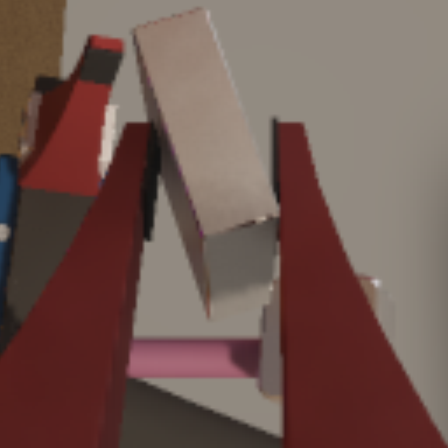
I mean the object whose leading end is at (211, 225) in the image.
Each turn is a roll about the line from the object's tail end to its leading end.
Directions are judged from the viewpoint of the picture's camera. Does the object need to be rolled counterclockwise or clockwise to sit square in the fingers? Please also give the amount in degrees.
clockwise, 19.0°
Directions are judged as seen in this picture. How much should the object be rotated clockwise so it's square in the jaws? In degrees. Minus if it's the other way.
19.0
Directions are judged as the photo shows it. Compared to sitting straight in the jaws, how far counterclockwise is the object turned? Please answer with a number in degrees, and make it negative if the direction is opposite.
19.0
